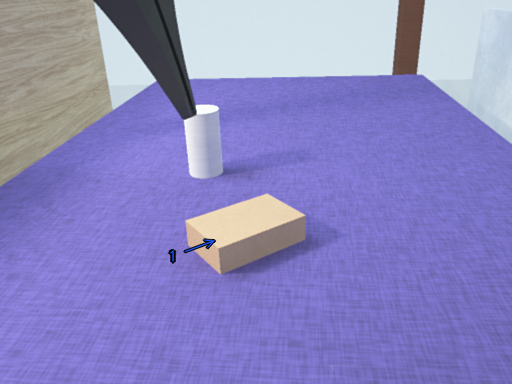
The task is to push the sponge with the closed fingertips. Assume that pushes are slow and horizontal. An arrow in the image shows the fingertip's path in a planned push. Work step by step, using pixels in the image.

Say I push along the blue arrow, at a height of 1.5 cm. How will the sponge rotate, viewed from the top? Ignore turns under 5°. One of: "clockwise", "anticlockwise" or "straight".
Center of mass: (246, 230)
Path: (185, 251) to (213, 241)
The line of the push goes through the center of mass.
That leaves almost no lever to turn it.
Answer: straight
